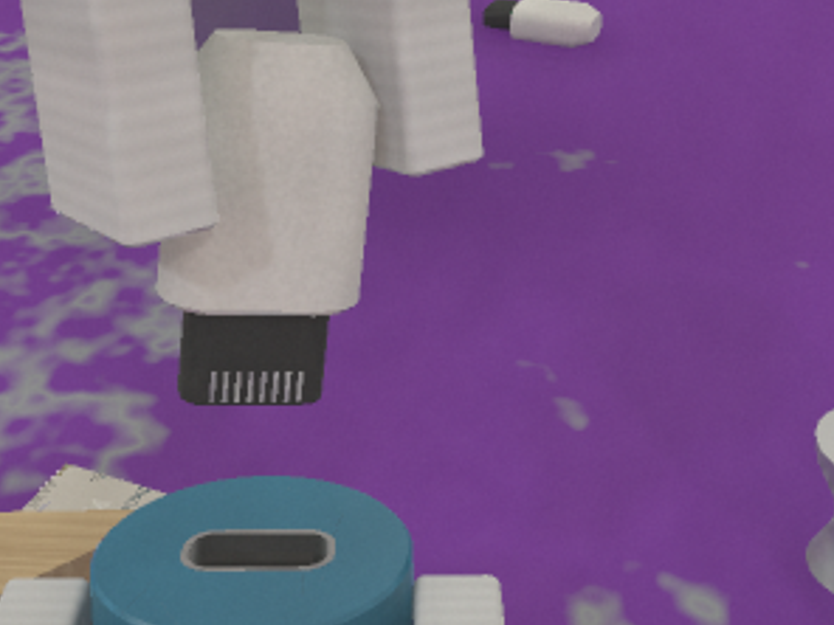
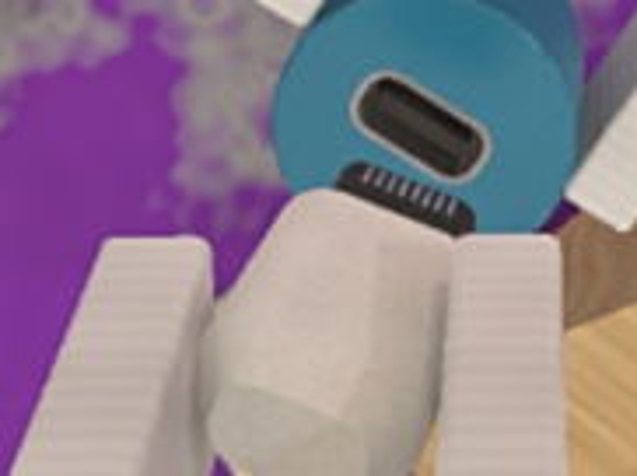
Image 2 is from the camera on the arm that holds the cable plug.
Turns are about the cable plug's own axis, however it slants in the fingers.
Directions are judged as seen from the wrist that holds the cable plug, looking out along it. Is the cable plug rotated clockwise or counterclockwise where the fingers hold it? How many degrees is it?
19 degrees clockwise
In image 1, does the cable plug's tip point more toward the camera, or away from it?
Away
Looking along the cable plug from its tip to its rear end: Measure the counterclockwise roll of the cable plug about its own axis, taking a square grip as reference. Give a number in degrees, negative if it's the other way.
19
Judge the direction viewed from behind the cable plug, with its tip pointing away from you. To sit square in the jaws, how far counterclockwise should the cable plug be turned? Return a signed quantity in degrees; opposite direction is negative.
19
